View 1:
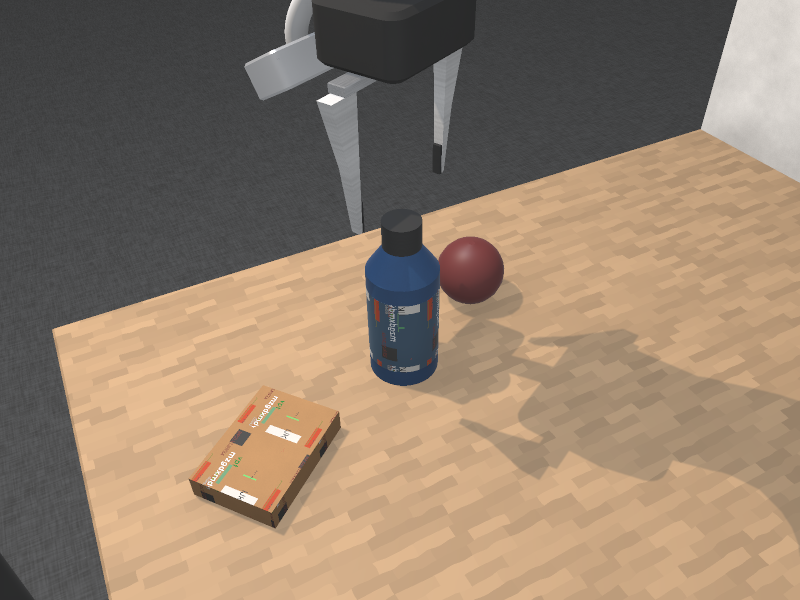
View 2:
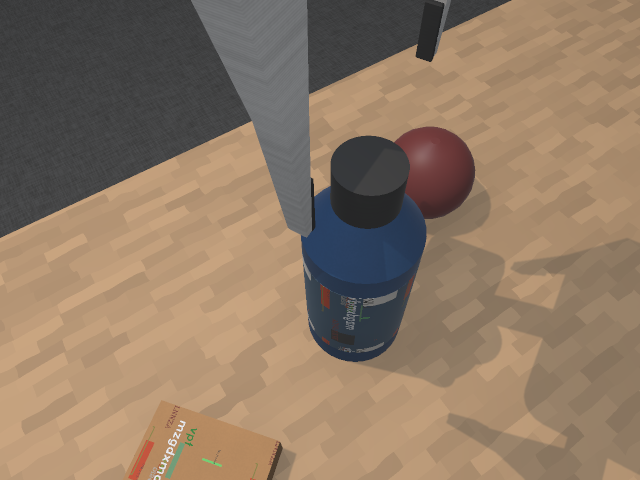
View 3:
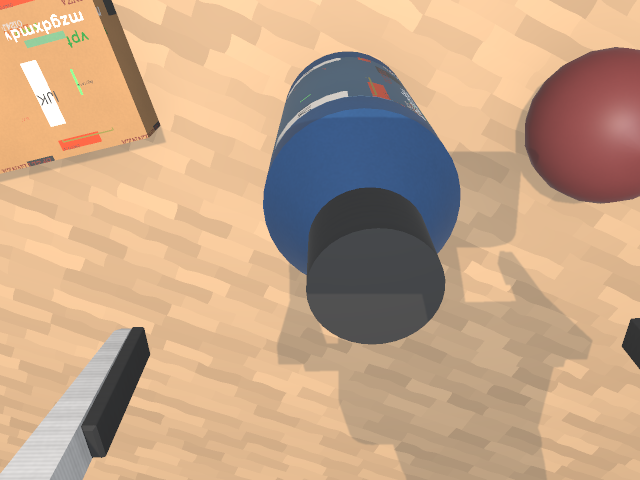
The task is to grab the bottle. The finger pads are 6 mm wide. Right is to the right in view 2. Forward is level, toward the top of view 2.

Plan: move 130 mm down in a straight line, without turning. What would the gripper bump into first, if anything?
The bottle
